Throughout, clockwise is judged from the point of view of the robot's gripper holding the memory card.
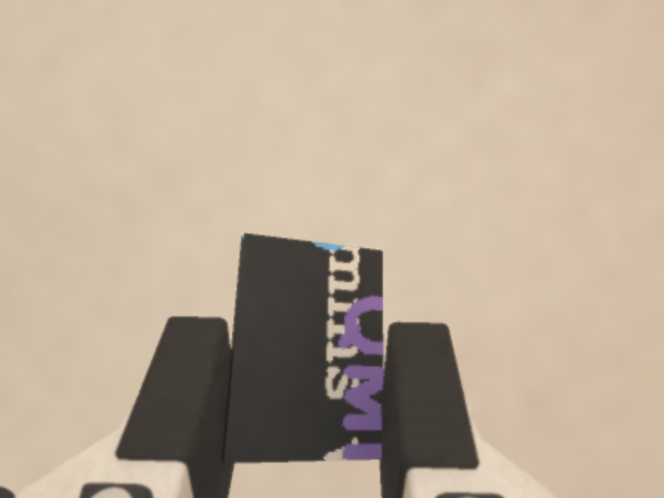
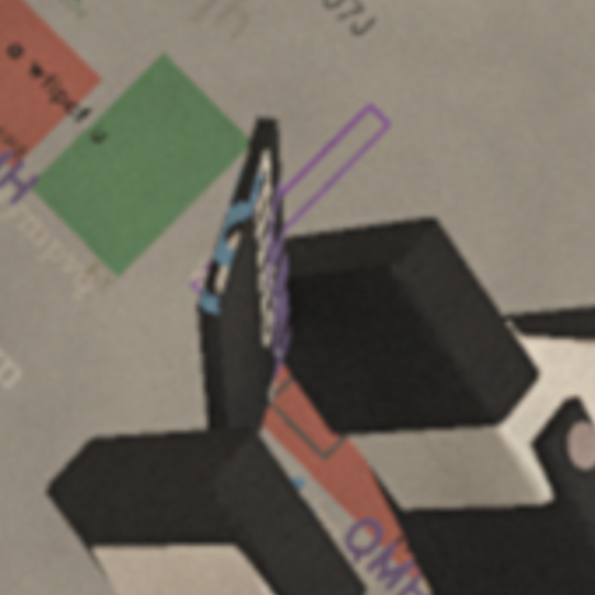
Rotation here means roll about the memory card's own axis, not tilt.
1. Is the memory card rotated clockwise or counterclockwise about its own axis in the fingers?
clockwise
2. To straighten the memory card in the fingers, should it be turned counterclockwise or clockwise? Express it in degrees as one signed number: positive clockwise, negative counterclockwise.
-22
